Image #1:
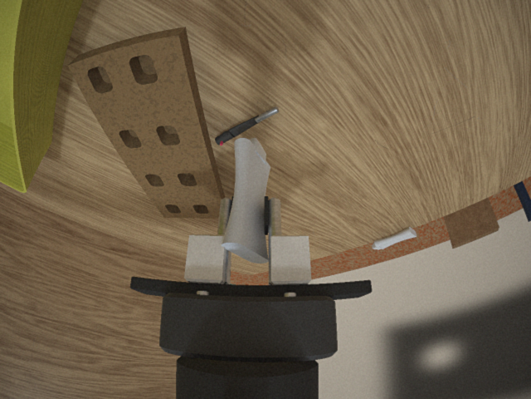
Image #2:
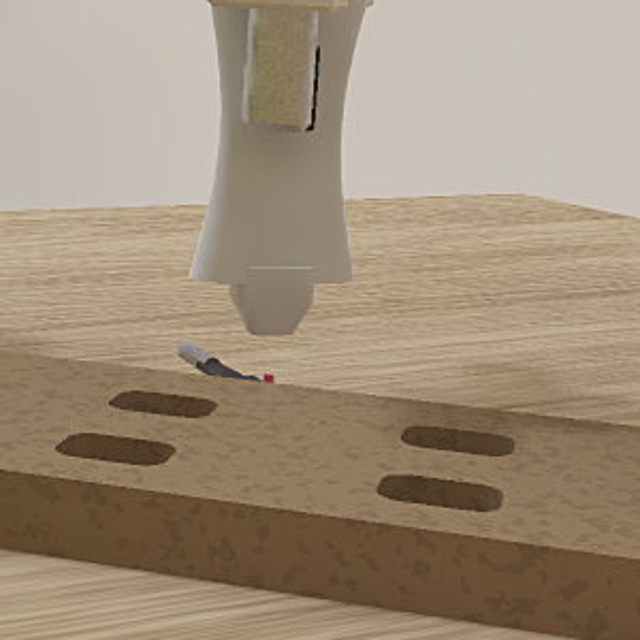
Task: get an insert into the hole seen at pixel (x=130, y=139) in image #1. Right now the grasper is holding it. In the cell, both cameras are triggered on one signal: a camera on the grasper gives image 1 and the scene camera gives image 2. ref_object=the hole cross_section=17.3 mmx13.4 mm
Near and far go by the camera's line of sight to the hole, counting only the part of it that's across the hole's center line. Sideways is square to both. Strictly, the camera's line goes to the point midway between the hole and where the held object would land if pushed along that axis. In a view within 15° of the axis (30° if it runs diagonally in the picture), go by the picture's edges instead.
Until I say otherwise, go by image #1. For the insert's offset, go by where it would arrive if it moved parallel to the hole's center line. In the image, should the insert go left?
Yes
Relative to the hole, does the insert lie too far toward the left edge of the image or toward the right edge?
It lies too far toward the right edge.
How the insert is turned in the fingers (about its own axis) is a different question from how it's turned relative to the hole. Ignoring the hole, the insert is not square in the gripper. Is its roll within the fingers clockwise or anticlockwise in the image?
Anticlockwise
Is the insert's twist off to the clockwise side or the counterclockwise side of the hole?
counterclockwise
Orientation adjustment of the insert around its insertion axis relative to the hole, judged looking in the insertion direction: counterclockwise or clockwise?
clockwise
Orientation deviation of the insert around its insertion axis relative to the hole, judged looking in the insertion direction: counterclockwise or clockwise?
counterclockwise
